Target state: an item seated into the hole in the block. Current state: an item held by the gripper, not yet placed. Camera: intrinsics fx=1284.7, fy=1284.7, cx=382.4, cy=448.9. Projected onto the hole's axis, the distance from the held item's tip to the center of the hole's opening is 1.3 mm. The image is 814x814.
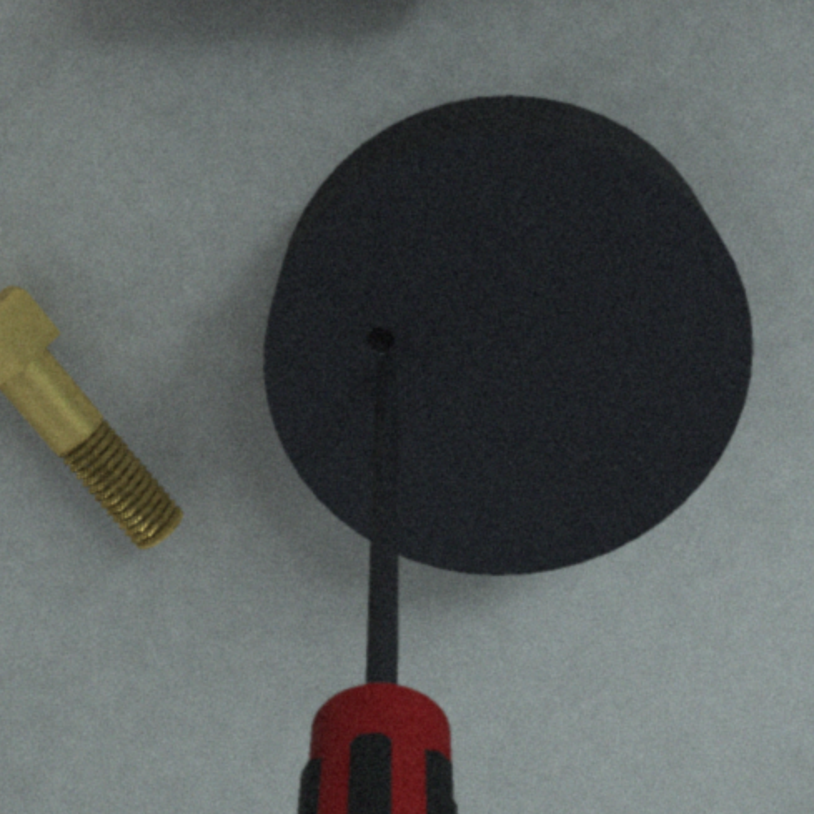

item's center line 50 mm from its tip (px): [383, 590]
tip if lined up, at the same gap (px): [380, 344]
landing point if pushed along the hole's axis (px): [387, 361]
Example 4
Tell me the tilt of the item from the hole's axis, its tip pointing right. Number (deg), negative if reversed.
-1
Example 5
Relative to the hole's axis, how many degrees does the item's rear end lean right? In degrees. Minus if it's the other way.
1
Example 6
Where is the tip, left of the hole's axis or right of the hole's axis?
right
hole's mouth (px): [380, 340]
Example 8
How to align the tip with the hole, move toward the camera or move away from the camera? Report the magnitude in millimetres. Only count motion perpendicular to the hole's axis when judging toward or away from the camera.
toward, 3.1 mm
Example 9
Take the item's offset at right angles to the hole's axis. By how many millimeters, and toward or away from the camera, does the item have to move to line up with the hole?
3.1 mm toward the camera.
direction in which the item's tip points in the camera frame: [0.01, -0.56, 0.83]
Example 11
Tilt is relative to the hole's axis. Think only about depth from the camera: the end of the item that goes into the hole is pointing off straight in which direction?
Toward the camera
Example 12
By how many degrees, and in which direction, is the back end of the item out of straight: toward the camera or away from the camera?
5°, away from the camera
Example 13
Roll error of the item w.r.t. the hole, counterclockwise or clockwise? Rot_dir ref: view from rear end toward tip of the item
clockwise
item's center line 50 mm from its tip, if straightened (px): [376, 558]
